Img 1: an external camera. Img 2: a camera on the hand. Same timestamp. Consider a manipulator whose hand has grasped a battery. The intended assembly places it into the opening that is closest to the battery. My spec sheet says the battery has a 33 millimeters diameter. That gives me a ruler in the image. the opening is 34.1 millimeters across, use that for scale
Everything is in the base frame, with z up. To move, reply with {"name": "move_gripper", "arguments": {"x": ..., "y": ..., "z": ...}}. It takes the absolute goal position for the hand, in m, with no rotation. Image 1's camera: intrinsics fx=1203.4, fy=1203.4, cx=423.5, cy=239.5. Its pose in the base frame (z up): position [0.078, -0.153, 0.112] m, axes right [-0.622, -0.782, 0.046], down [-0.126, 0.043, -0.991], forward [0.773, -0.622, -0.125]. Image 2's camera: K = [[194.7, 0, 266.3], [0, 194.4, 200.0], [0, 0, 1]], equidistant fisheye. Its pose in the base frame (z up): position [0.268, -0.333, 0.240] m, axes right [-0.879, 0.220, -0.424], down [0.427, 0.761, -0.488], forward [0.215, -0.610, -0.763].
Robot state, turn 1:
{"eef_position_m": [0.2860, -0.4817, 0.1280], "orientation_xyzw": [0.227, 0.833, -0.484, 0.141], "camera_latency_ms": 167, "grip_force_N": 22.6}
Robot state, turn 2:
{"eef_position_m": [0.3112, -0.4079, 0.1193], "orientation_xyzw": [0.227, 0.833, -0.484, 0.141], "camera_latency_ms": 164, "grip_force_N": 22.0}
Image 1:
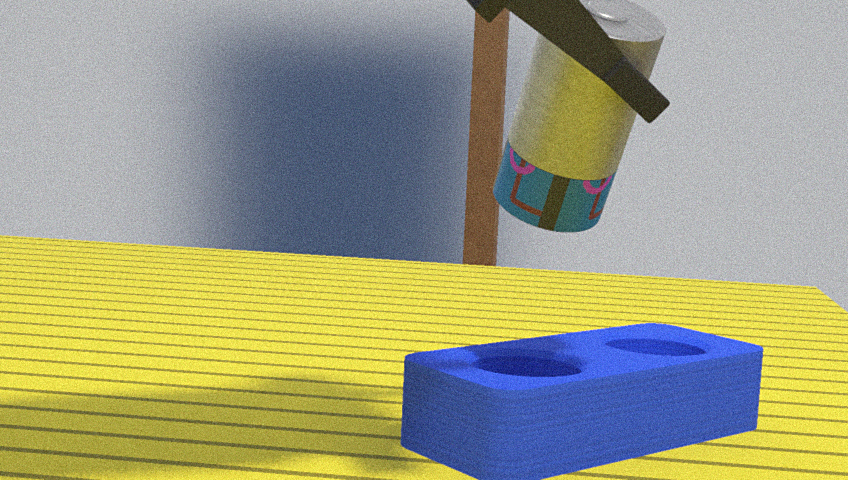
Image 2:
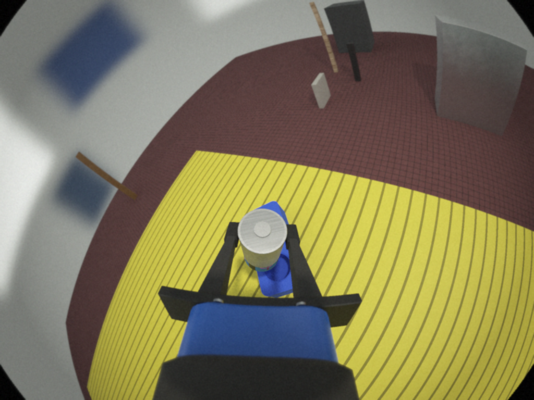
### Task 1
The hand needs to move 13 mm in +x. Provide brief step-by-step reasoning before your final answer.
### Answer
Now at [0.3112, -0.4079, 0.1193]
Move by [0.0130, 0.0000, 0.0000]
x: 0.3112 + 0.0130 = 0.3242
y: -0.4079 + 0.0000 = -0.4079
z: 0.1193 + 0.0000 = 0.1193
=> {"name": "move_gripper", "arguments": {"x": 0.3242, "y": -0.4079, "z": 0.1193}}
